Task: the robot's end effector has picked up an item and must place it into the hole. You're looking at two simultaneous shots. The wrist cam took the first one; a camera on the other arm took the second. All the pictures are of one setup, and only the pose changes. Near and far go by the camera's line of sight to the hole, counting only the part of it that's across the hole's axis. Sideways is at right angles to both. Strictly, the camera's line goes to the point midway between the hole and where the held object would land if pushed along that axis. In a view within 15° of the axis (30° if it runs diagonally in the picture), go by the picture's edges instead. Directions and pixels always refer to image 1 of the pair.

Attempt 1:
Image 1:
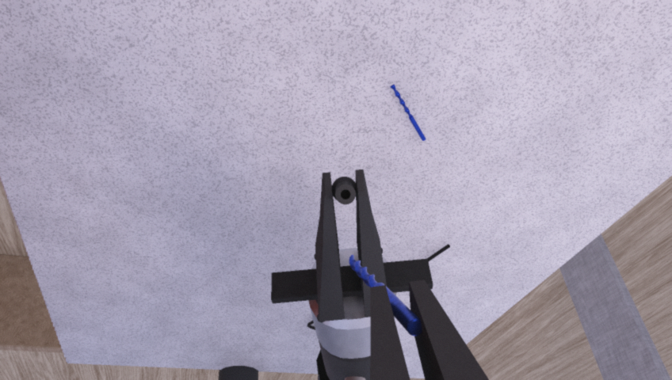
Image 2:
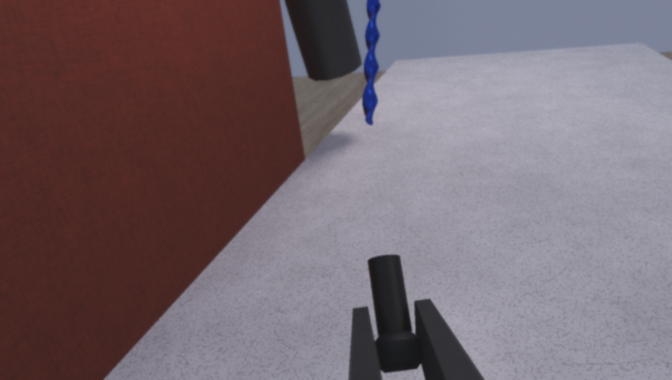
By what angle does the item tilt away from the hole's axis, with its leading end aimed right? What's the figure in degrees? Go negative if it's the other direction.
-10
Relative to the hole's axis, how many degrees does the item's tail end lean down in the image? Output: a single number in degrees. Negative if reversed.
-1
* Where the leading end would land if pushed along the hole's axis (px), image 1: [349, 243]

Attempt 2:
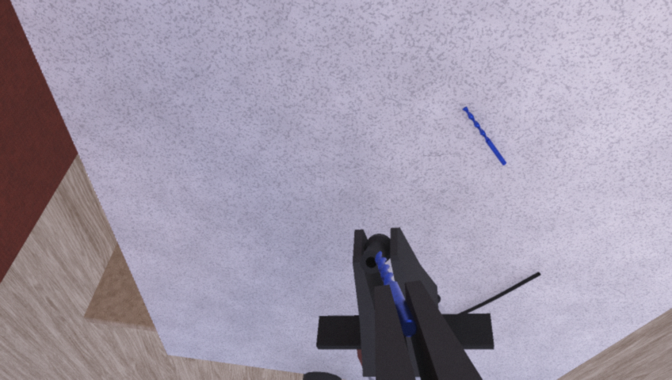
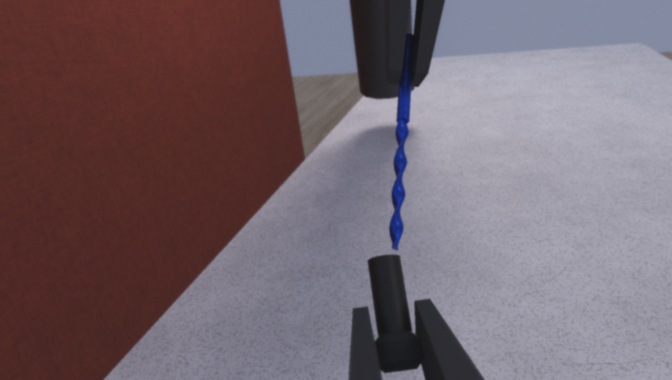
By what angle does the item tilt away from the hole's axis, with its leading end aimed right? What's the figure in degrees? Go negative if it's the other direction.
-11
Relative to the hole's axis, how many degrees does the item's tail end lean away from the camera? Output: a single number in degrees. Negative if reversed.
-6
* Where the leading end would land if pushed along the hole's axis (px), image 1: [380, 254]
